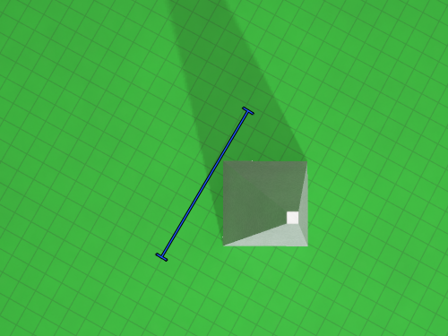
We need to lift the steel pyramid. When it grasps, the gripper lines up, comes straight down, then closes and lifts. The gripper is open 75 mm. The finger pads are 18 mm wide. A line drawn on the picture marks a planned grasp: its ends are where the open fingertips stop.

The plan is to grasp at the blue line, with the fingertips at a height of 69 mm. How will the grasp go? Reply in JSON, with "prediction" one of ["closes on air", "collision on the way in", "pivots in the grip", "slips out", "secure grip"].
{"prediction": "closes on air"}
